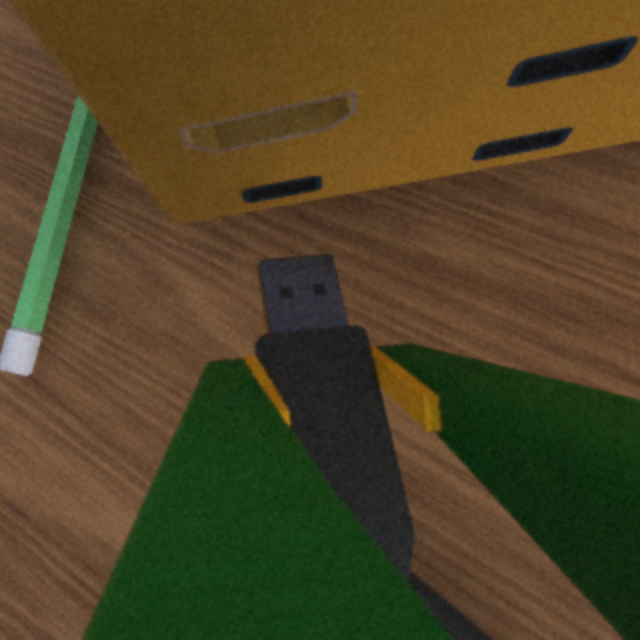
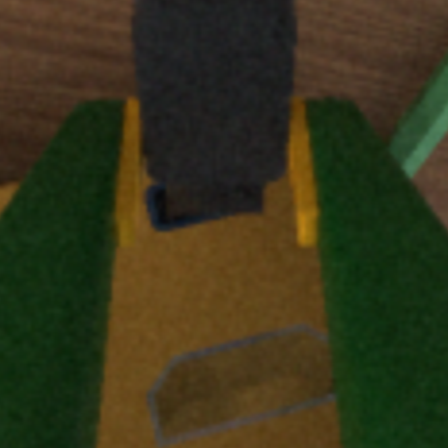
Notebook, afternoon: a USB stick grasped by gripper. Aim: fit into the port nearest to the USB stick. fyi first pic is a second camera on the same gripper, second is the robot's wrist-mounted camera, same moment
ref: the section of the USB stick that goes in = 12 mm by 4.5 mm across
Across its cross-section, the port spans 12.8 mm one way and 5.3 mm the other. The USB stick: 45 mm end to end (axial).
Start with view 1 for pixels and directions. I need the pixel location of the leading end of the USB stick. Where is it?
[293, 260]
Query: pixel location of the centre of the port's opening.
[281, 189]
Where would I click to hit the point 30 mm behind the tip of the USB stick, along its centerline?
[332, 461]
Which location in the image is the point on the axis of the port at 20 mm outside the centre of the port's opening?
[303, 293]
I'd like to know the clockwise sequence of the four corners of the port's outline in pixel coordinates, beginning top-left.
[246, 190], [315, 177], [316, 188], [249, 200]
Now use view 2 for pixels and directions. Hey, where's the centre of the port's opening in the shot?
[199, 197]
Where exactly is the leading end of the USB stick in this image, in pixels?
[216, 199]
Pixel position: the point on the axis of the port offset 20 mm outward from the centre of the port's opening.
[196, 126]
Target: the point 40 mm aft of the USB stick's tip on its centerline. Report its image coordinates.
[214, 11]
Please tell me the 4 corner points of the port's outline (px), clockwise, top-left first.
[151, 191], [237, 171], [247, 204], [159, 225]
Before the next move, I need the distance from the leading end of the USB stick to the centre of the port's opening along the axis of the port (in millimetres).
16.4 mm
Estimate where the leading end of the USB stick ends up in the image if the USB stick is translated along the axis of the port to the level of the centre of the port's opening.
[217, 254]
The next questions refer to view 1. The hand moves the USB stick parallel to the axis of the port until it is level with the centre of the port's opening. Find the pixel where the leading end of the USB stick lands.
[275, 171]
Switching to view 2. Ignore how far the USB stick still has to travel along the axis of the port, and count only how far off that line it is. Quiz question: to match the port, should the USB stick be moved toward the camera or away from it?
Away from it
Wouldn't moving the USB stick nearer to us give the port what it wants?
No
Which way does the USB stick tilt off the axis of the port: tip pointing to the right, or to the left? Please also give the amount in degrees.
0 degrees
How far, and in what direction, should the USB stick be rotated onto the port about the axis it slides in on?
14 degrees counterclockwise
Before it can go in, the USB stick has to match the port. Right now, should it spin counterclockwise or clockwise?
counterclockwise
